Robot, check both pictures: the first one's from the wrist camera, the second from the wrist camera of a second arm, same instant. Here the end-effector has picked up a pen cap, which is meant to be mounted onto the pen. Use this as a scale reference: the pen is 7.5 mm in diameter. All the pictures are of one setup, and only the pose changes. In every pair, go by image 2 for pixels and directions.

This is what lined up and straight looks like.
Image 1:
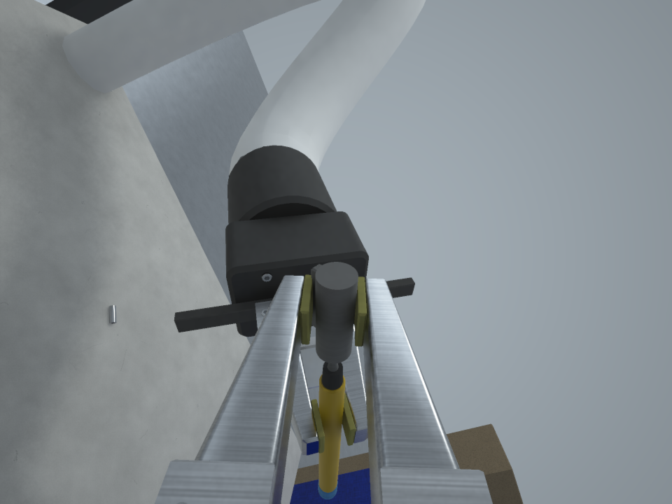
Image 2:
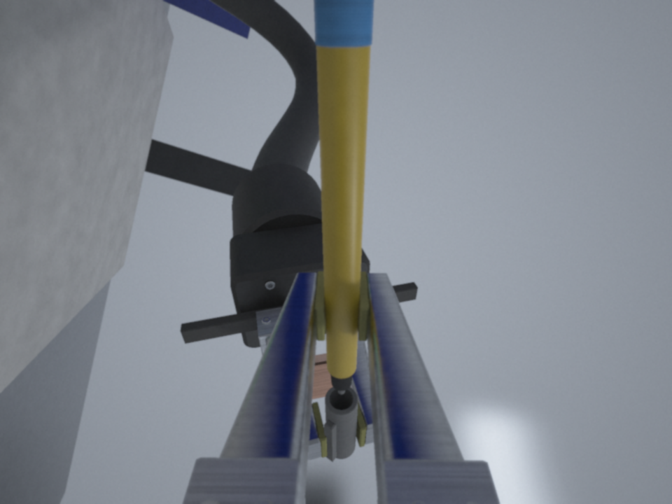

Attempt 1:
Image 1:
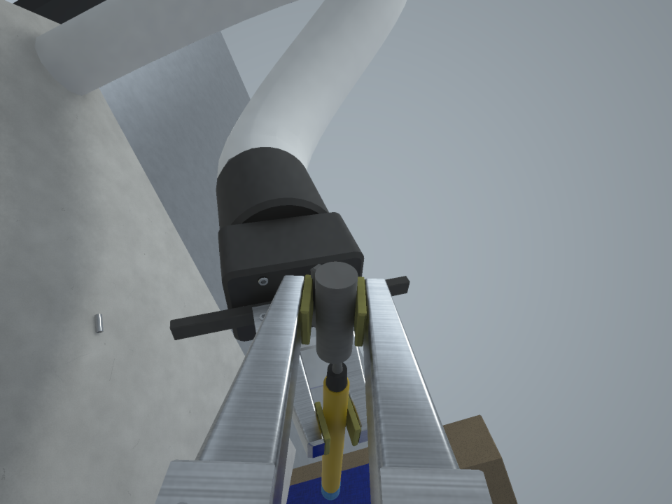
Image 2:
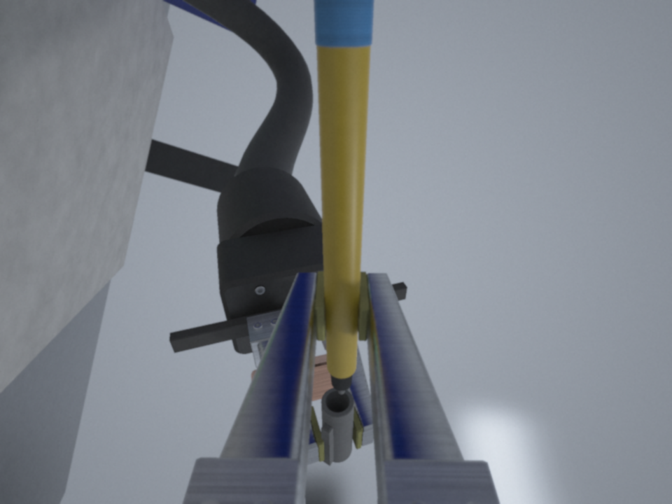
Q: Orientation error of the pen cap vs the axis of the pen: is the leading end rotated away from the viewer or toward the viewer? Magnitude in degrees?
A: 1° away
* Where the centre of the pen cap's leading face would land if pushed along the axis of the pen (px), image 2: [337, 392]

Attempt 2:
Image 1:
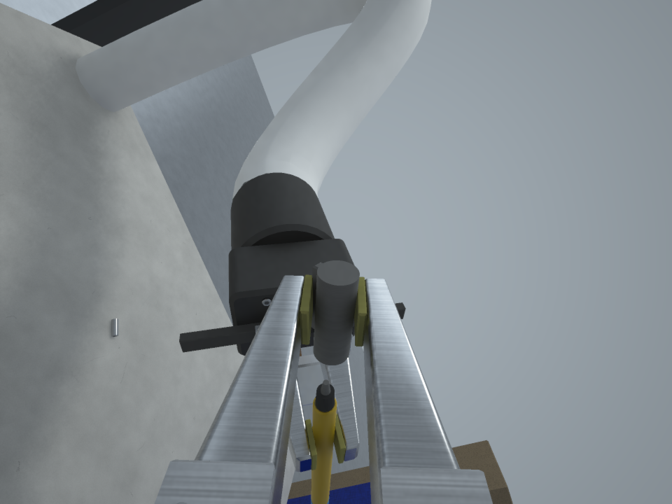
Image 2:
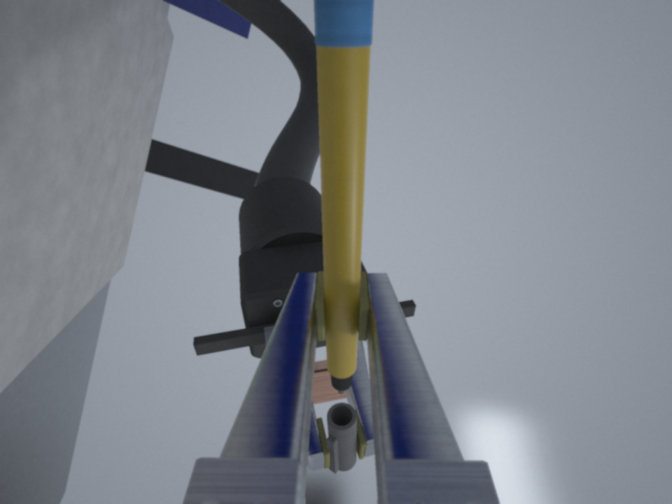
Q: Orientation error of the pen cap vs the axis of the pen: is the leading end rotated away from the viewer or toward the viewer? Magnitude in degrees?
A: 2° away
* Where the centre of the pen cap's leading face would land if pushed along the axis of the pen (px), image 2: [341, 381]

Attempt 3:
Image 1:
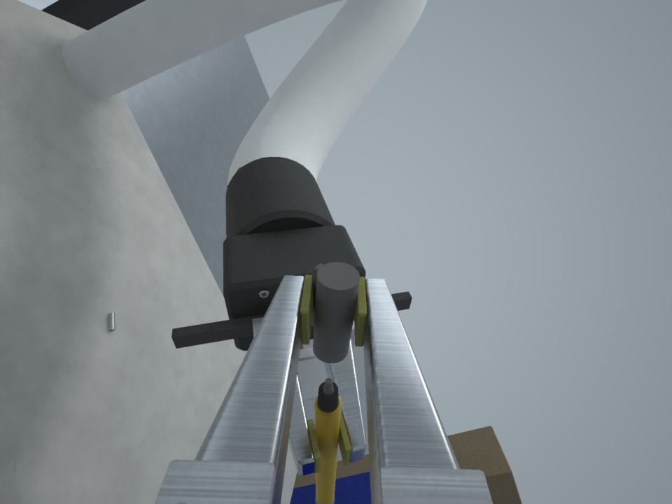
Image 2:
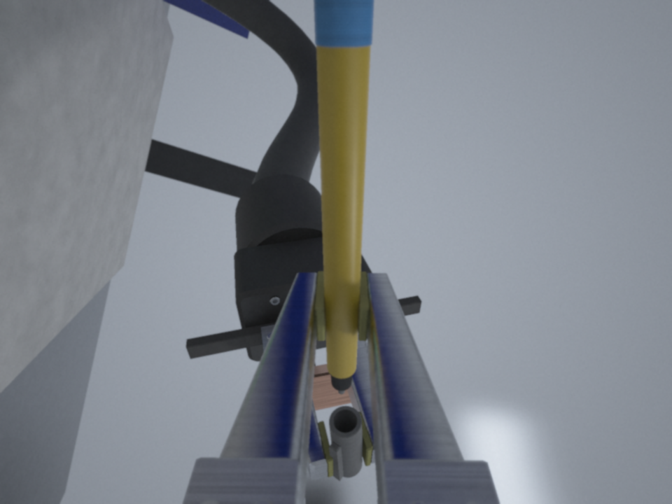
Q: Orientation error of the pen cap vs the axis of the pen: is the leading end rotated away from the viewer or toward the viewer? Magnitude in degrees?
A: 1° toward
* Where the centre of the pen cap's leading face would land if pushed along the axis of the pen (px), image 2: [345, 402]
